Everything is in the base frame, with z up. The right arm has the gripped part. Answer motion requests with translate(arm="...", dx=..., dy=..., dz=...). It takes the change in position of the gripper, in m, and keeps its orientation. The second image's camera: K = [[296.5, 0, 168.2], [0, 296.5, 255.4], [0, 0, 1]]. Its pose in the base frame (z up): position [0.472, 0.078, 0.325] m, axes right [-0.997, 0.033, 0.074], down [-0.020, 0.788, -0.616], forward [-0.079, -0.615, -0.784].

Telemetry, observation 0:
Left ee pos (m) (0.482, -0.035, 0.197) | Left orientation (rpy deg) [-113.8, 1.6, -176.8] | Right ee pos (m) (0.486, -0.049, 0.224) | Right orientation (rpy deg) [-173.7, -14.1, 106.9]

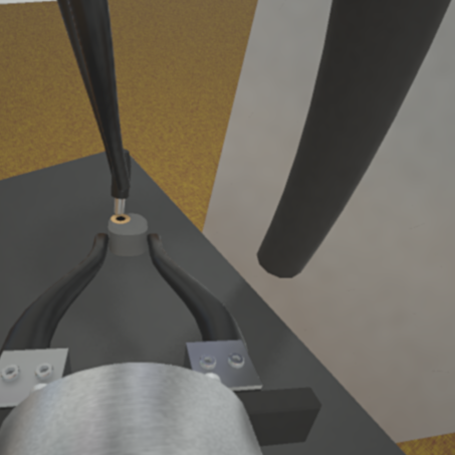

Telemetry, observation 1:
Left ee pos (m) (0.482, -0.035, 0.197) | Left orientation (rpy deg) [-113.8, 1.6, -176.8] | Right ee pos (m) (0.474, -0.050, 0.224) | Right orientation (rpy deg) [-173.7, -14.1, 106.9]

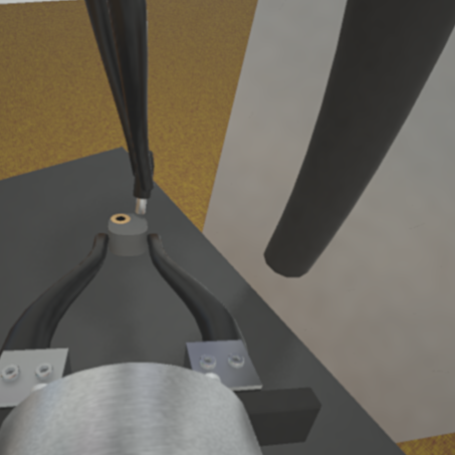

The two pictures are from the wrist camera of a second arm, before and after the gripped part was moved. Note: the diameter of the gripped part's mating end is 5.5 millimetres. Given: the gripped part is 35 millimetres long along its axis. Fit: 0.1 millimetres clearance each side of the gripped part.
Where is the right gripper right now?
(0.474, -0.050, 0.224)

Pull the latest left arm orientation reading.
[-113.8, 1.6, -176.8]

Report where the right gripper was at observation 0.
(0.486, -0.049, 0.224)

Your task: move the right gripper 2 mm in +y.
translate(arm="right", dx=0.000, dy=0.002, dz=0.000)
